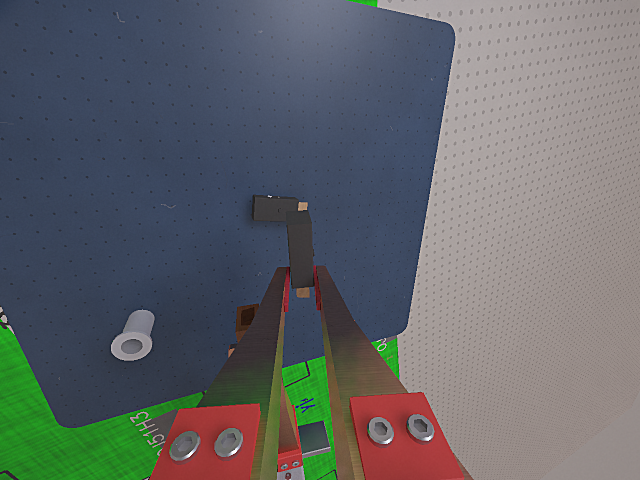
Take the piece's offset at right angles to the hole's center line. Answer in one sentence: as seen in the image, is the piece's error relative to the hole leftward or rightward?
Its error is rightward.
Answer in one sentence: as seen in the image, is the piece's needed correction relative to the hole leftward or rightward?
Its needed correction is leftward.
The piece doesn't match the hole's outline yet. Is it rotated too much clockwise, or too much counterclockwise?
It's rotated too much clockwise.
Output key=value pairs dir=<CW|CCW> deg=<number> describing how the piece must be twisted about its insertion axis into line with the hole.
dir=CCW deg=6
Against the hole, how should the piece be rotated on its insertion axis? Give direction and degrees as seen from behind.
Anticlockwise 6°
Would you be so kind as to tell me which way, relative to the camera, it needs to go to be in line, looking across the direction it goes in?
Toward the camera
